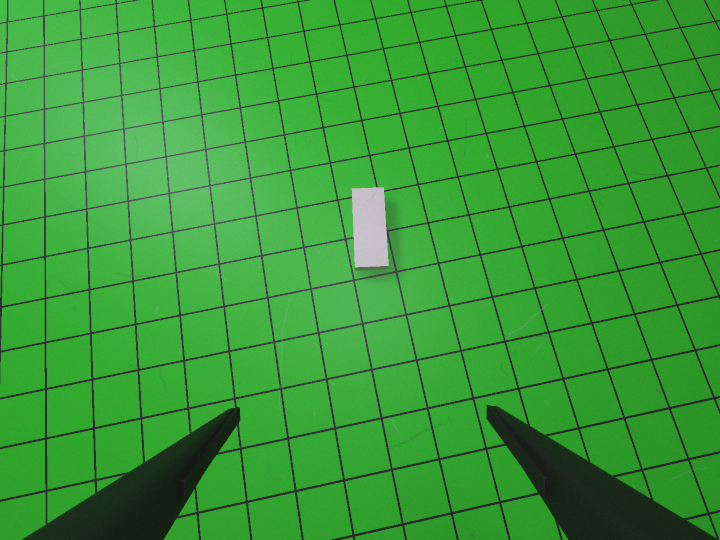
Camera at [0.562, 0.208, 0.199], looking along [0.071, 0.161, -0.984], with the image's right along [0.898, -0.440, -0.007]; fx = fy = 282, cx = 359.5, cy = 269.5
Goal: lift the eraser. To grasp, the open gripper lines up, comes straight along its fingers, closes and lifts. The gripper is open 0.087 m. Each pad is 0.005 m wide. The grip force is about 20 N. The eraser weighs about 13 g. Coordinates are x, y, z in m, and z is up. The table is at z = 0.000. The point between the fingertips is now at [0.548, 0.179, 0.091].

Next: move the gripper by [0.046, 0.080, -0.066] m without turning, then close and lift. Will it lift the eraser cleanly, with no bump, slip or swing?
No

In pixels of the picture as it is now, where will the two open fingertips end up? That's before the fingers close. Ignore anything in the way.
[304, 225] and [439, 224]

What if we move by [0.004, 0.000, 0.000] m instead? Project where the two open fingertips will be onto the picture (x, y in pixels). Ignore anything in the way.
[252, 407] and [496, 405]

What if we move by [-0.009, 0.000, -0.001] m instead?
[217, 425] and [463, 422]

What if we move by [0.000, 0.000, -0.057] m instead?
[283, 380] and [441, 378]

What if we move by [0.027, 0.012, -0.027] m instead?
[309, 341] and [498, 340]
